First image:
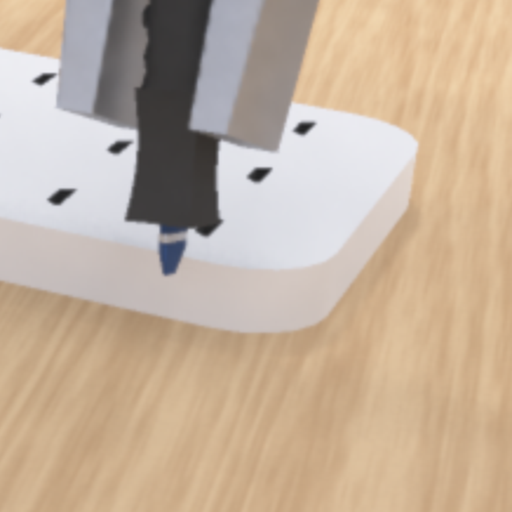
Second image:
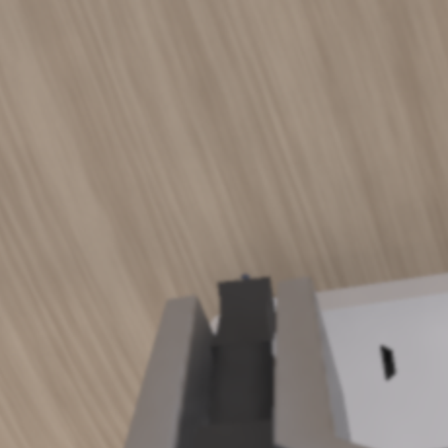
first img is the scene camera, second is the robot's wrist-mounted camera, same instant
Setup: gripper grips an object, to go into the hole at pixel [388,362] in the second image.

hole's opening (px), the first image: (60, 196)
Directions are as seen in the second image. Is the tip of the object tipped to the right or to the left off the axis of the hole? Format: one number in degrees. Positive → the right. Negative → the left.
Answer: -10
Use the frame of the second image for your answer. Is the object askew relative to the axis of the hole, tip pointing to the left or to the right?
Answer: left
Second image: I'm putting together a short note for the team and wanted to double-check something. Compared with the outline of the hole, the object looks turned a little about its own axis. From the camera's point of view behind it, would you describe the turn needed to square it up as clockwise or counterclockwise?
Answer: Counterclockwise
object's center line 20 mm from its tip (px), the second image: (245, 373)
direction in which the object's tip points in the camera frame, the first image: [-0.06, 0.99, 0.14]
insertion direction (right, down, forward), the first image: [-0.06, 0.92, 0.39]
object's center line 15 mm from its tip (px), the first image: (179, 128)
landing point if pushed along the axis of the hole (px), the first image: (167, 277)
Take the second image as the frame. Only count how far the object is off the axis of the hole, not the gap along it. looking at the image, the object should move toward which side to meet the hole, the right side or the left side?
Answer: the right side
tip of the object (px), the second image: (248, 280)
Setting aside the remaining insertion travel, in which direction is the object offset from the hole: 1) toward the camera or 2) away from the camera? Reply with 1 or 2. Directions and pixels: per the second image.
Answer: 1
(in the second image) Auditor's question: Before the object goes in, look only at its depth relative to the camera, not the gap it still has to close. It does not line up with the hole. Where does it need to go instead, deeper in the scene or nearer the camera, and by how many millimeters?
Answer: Deeper in the scene, 10 mm
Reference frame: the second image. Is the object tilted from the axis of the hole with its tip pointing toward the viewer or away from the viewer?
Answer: toward
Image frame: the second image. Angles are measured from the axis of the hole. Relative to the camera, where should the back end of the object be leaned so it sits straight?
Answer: Toward the camera
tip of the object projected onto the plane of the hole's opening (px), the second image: (249, 279)
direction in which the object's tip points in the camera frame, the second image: [-0.03, -0.56, 0.83]
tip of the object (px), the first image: (168, 274)
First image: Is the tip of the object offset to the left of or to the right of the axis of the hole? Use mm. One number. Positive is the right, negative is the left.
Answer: +12
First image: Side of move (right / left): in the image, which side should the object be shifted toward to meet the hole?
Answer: Left
